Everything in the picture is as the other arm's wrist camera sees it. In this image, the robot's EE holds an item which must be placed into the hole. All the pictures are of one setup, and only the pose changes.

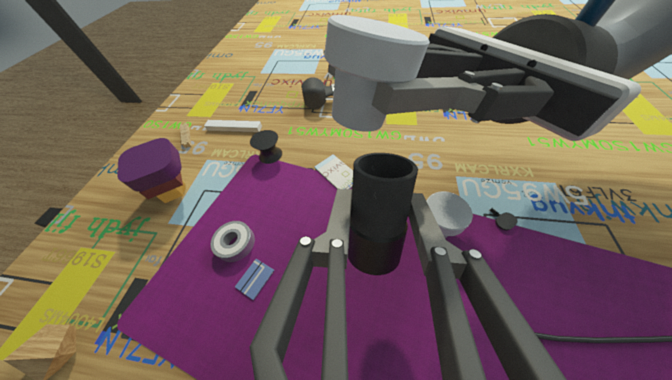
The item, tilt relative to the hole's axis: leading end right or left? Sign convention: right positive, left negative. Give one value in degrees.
-10.6

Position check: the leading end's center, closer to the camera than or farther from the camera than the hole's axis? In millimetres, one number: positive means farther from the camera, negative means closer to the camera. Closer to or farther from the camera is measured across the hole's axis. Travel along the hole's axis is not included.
2.4

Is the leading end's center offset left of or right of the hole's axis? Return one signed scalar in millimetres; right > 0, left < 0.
-17.5
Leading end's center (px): (357, 118)
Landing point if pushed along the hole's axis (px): (355, 160)
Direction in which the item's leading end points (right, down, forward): [-0.16, 0.71, 0.68]

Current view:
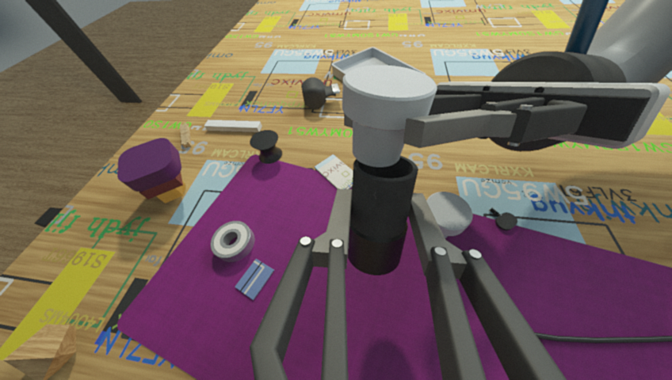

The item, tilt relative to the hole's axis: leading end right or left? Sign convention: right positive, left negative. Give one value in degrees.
-3.9

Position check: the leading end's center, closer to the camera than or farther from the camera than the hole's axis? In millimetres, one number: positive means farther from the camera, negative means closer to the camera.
5.1

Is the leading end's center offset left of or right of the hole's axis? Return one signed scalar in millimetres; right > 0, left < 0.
-6.1
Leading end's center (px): (375, 152)
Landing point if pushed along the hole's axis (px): (375, 160)
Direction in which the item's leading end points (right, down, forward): [-0.03, 0.71, 0.70]

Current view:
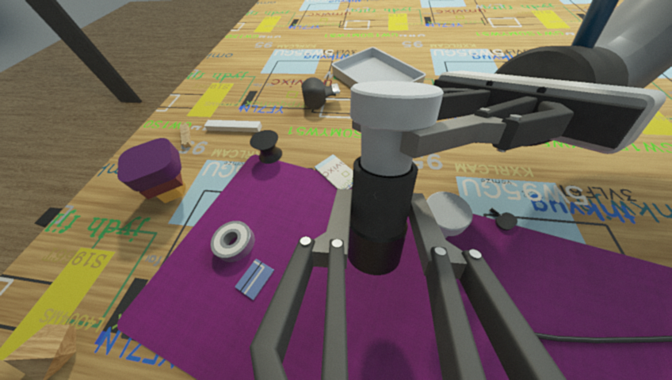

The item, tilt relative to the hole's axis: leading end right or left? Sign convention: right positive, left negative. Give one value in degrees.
0.0

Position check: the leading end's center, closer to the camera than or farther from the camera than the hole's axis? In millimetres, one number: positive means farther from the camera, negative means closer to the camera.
0.0

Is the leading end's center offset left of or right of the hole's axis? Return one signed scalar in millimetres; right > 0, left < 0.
0.0
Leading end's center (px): (385, 163)
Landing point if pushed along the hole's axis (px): (385, 164)
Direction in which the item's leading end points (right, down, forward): [0.00, 0.84, 0.54]

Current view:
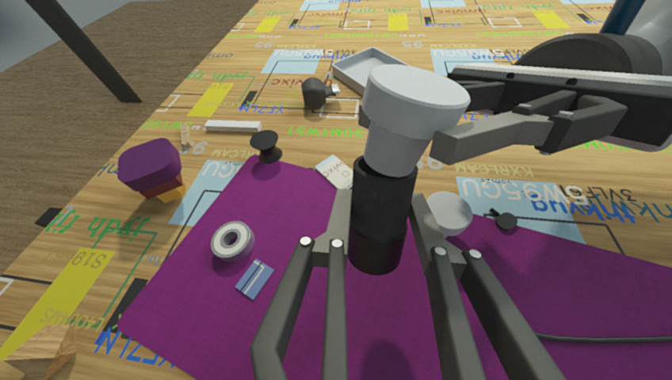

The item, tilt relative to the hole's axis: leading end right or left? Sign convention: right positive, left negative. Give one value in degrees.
-11.1

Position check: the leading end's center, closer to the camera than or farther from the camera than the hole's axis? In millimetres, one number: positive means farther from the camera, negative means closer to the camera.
-5.3

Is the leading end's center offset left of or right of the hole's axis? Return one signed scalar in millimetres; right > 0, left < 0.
1.5
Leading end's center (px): (388, 159)
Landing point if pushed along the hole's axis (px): (387, 169)
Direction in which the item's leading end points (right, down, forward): [-0.15, 0.70, 0.70]

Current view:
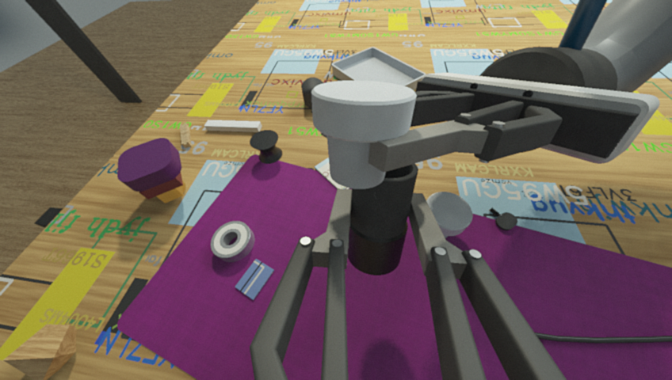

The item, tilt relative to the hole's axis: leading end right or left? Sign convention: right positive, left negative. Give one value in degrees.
-0.8

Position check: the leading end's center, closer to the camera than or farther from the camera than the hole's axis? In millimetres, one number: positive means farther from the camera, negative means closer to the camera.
-17.5

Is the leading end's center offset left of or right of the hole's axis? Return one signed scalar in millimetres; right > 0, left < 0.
-14.6
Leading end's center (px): (356, 173)
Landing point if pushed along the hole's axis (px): (356, 177)
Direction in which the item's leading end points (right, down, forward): [-0.01, 0.82, 0.57]

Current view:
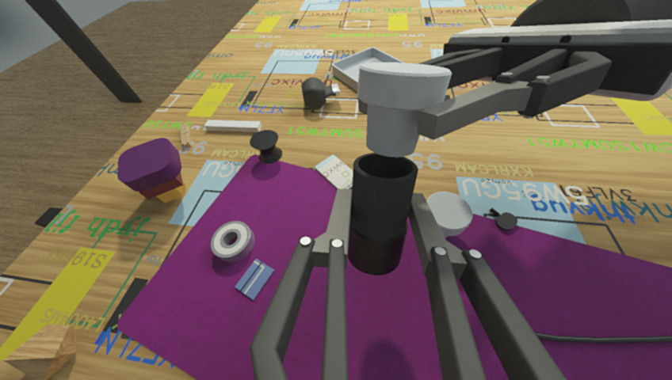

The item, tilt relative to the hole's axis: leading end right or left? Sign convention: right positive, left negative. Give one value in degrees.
-1.9

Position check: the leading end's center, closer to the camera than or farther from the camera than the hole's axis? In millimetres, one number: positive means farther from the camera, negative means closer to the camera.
7.2

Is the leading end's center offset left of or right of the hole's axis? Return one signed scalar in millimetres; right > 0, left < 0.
1.3
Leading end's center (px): (390, 146)
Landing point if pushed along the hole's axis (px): (388, 159)
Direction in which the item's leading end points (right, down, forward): [-0.03, 0.82, 0.57]
